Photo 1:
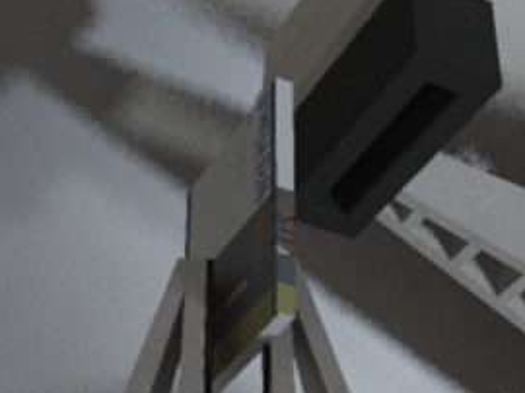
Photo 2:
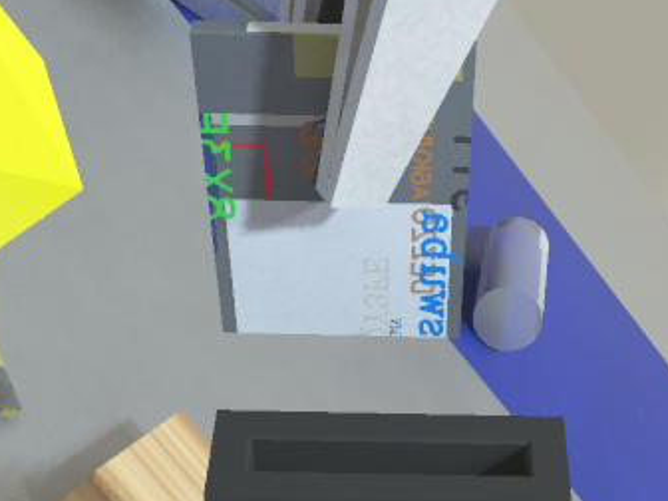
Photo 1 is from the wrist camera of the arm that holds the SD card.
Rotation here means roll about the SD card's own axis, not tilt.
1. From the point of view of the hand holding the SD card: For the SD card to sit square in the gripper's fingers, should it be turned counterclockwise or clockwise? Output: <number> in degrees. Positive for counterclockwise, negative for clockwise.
26
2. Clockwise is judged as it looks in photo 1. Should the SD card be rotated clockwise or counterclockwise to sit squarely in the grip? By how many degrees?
counterclockwise, 26 degrees
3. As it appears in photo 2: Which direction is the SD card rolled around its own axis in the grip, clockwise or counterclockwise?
clockwise
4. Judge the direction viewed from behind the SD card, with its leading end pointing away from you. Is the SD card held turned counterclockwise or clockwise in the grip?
clockwise
